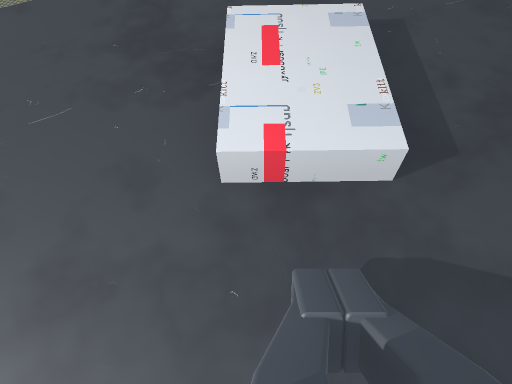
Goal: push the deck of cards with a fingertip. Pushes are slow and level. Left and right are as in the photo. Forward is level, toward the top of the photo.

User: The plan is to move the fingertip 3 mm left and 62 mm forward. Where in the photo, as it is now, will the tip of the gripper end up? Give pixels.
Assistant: (301, 137)

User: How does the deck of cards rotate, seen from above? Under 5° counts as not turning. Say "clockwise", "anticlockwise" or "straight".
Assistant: straight

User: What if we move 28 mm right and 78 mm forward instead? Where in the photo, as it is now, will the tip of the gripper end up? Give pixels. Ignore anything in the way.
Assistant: (372, 108)

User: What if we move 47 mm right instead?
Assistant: (484, 292)
